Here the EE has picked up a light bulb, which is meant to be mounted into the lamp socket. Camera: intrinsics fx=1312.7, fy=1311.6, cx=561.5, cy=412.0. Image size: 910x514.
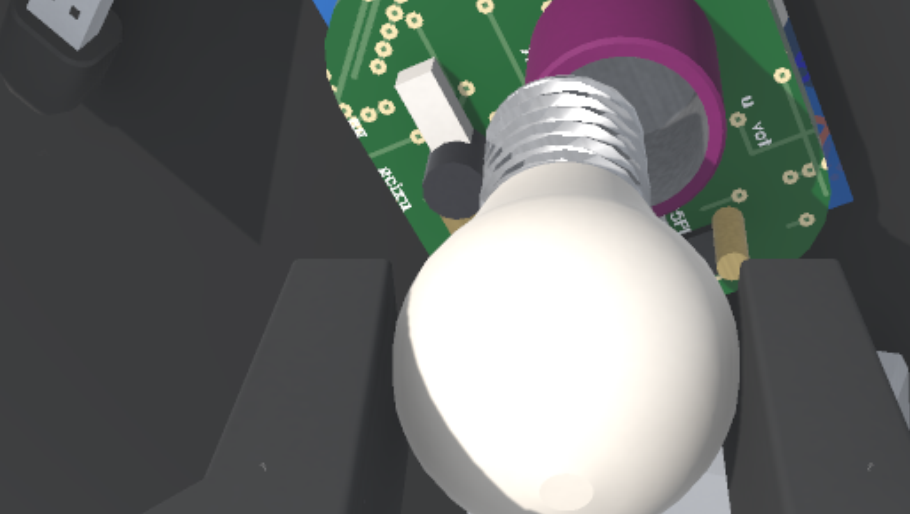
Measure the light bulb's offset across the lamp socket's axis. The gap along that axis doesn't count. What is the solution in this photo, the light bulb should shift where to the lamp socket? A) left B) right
B
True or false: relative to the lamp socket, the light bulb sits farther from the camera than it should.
False
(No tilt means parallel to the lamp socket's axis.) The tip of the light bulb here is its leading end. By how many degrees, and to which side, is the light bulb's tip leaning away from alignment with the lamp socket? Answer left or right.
1.9 degrees, left
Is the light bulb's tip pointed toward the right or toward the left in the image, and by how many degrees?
Toward the left, 1.9°
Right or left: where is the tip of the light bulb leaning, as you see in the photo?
left
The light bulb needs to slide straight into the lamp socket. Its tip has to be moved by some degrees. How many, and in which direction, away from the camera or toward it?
3.1 degrees, away from the camera.
